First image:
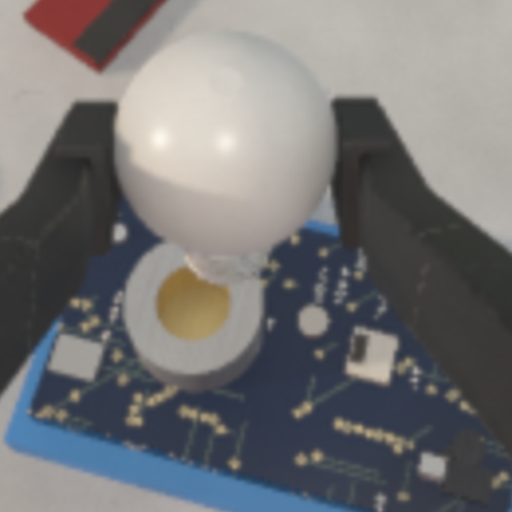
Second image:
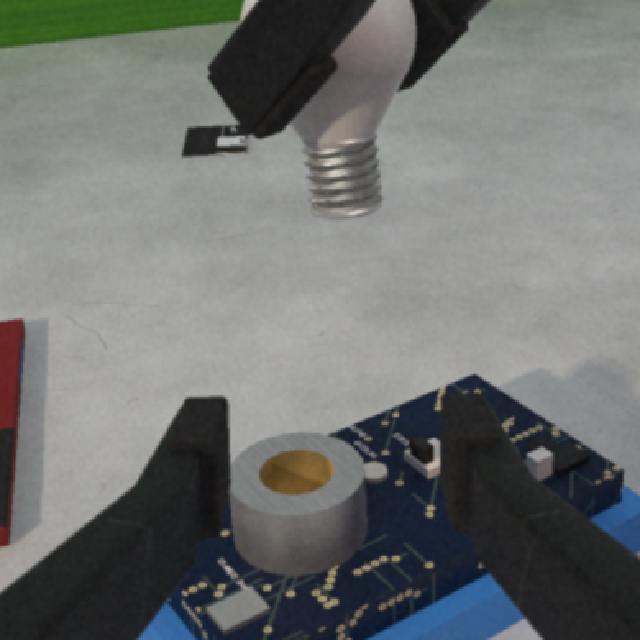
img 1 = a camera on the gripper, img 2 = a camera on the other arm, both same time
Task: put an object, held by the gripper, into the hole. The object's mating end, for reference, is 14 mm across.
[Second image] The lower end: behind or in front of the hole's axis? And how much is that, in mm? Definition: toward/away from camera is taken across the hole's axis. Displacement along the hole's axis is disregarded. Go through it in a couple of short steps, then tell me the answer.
The second image: lower end at (346, 208), hole at (296, 471)
The first image: lower end at (227, 245), hole at (193, 302)
Let g be the gap along the axis, d the offset away from the second image's camera, and s the offset to the right in the second image
s ≈ 12.3 mm
In the second image it looks 46.5 mm out along the axis: 0.81 g + 0.59 d - 0.02 s = 46.5
In the first image it looks 7.2 mm across the axis (right is positive): 0.89 d + 0.47 s = 7.2
Solving: g = 56.5 mm, d = 1.6 mm
Answer: 1.6 mm behind
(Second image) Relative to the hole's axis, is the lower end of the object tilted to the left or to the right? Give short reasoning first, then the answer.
Lower end at (346, 208)
20 mm back along its center line: (335, 100)
If it were straight, that would be at (342, 103)
The difference has a component of 6.6 px to the left
At about 5.68 px/mm, that's 6.6 / 5.68 = 1.2 mm
Its back end leans asin(1.2 / 20) = 3° that way, so its lower end points to the right
Answer: Right
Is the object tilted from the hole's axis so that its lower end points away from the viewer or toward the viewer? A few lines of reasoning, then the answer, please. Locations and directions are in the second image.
If it were straight, the object would be seen about 67° from end-on
It's seen about 73° from end-on
Its back end leans 73 - 67 = 6° away from the viewer, so its lower end points toward the viewer
Answer: Toward
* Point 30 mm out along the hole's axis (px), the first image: (180, 253)
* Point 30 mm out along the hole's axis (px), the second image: (287, 343)
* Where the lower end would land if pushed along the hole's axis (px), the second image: (356, 462)
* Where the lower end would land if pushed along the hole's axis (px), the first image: (241, 341)
